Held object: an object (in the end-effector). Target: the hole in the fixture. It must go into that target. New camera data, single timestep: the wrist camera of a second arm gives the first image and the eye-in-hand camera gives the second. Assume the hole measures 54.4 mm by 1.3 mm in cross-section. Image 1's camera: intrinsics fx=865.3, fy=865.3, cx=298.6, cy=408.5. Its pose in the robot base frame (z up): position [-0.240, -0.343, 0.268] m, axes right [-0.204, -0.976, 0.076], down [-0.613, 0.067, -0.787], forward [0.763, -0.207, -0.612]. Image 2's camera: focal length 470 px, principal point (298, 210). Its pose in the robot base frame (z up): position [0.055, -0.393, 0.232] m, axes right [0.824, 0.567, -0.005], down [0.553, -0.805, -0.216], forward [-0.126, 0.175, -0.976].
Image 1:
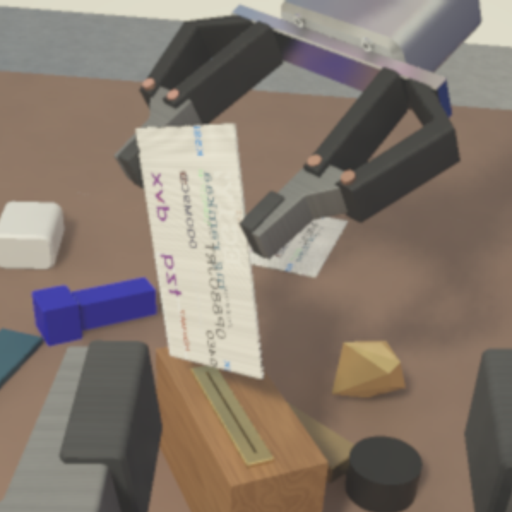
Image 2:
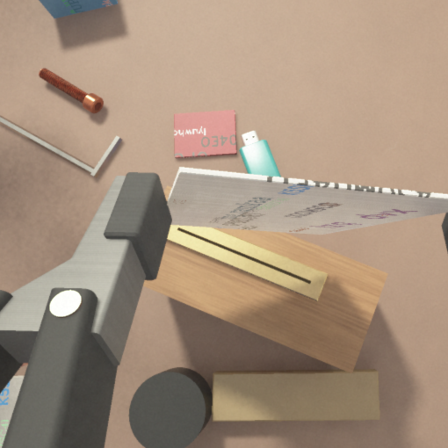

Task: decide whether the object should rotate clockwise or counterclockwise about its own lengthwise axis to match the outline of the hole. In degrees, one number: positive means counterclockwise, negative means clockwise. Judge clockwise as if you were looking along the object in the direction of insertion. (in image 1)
-21

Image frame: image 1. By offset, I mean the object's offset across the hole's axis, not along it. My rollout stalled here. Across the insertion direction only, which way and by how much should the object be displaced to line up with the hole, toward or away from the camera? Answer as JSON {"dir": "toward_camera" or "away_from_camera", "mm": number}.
{"dir": "away_from_camera", "mm": 2.1}

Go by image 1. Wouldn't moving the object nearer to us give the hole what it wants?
No

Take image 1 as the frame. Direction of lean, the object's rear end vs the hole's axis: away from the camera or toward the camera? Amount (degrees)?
17° away

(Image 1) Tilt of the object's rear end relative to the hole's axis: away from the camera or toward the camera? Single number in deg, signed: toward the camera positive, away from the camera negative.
-17

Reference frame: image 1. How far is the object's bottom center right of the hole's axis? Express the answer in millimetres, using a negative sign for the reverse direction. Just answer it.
-6.4
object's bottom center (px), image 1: (214, 366)
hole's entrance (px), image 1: (230, 410)
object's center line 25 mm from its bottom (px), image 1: (205, 301)
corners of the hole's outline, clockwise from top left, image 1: (206, 373), (209, 373), (256, 451), (253, 451)
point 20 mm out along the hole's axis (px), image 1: (231, 368)
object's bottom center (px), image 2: (244, 228)
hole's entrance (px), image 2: (243, 255)
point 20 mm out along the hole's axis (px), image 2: (236, 247)
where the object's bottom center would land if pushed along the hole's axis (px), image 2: (251, 239)
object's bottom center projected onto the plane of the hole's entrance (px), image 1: (213, 413)

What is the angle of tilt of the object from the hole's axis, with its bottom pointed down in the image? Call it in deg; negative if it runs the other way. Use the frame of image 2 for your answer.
-5

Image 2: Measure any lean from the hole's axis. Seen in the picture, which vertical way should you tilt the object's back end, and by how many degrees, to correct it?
Up, 5°

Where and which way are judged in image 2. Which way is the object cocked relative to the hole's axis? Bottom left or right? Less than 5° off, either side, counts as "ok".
left

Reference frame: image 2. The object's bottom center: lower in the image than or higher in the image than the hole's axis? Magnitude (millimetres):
6.1 mm higher

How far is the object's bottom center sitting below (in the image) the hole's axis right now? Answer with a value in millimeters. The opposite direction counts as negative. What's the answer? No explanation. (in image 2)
-6.1
